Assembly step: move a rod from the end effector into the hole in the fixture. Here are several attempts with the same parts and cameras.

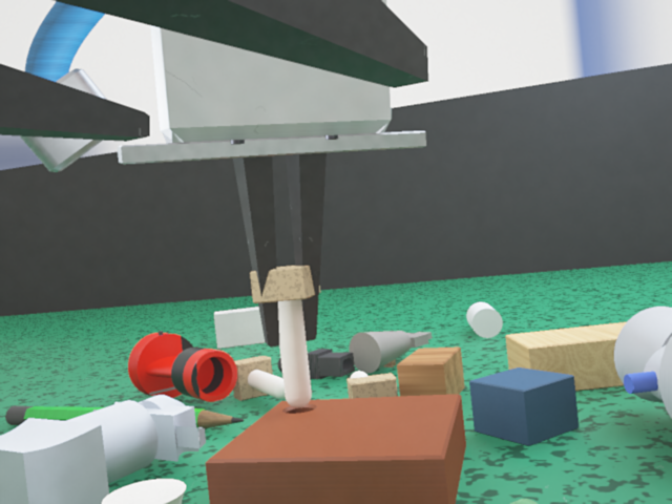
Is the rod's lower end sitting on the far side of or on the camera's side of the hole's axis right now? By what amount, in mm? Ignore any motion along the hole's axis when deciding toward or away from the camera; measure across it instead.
0.0 mm

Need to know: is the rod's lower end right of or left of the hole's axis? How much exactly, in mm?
0.0 mm

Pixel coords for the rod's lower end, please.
[299, 407]

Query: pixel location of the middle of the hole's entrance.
[299, 408]

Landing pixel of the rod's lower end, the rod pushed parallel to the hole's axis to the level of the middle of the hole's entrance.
[299, 408]

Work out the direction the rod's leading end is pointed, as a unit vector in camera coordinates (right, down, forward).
[0.10, 0.99, 0.02]

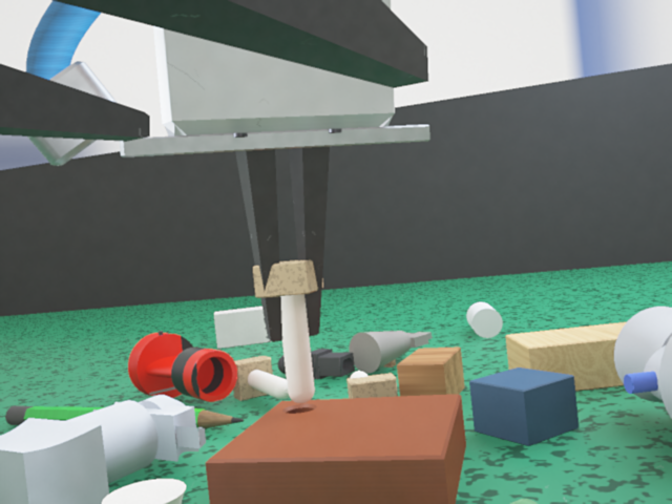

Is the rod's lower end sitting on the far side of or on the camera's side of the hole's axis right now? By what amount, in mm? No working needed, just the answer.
camera's side, 1.6 mm

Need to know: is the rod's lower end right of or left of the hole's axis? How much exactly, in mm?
right, 1.3 mm

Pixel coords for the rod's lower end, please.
[302, 402]

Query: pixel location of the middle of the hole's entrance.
[299, 408]

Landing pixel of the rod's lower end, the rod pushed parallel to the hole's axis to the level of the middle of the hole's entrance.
[303, 409]

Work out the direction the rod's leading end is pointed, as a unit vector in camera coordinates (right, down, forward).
[0.10, 0.99, 0.02]

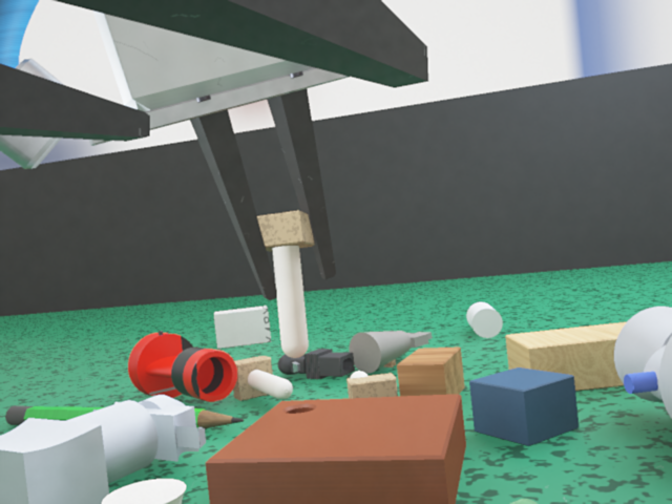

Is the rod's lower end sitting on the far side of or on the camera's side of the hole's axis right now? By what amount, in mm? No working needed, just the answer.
camera's side, 3.1 mm

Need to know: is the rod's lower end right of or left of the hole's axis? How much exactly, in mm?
right, 0.7 mm

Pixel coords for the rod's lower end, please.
[296, 357]

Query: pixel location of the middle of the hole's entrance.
[299, 408]

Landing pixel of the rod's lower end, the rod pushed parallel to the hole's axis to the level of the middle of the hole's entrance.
[301, 410]

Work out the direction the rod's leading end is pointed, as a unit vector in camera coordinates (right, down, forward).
[0.10, 0.99, -0.08]

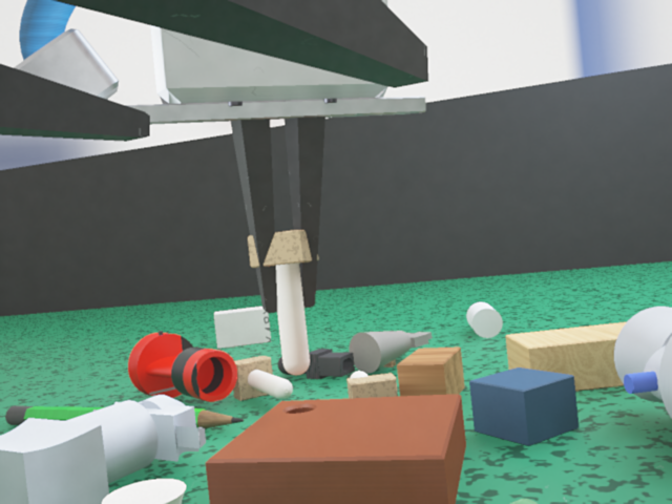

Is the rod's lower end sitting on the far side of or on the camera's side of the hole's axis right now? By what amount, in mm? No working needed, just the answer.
camera's side, 2.3 mm

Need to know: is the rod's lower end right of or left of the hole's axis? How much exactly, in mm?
right, 0.6 mm

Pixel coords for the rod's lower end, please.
[297, 374]

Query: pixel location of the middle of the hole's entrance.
[299, 408]

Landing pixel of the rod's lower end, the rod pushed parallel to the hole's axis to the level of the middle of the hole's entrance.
[301, 409]

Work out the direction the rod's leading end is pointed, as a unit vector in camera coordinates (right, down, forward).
[0.11, 0.99, -0.02]

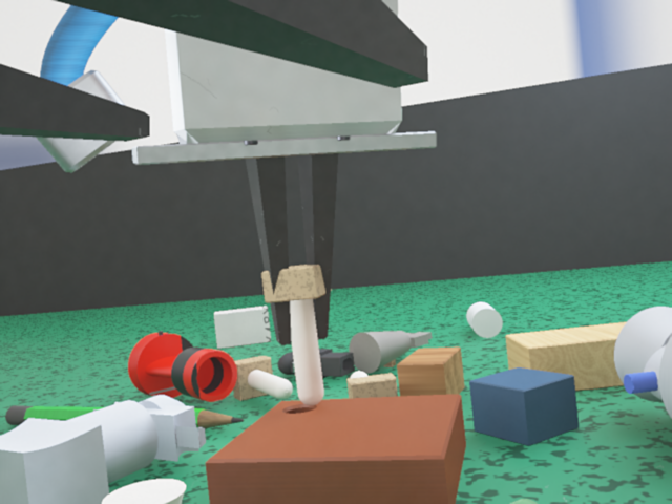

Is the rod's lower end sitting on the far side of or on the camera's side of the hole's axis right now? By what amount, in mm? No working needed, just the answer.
far side, 2.4 mm

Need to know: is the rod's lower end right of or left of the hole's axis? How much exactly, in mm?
right, 4.9 mm

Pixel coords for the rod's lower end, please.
[312, 405]

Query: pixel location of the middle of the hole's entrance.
[299, 408]

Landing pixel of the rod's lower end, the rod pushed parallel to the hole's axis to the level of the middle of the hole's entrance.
[312, 405]

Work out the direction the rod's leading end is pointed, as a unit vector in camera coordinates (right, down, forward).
[0.12, 0.99, 0.03]

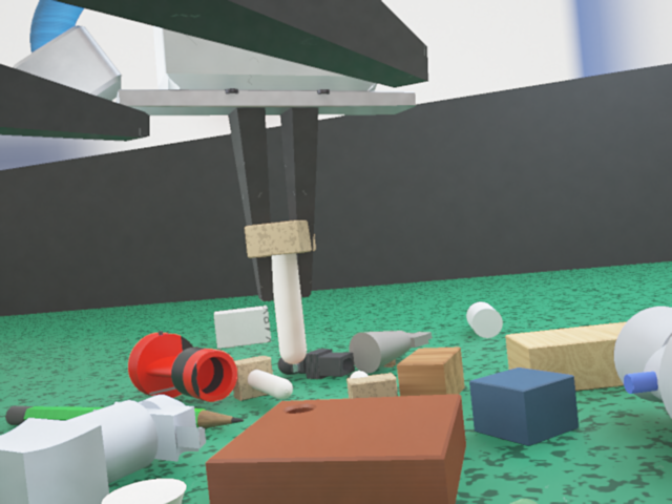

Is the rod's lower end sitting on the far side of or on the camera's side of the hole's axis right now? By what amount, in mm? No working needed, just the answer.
camera's side, 0.1 mm

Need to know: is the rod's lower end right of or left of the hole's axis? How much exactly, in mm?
left, 0.1 mm

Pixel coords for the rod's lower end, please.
[294, 363]

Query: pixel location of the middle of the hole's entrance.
[299, 408]

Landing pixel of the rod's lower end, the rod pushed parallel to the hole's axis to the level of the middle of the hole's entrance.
[299, 408]

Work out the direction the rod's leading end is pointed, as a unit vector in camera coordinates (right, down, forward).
[0.10, 0.99, 0.02]
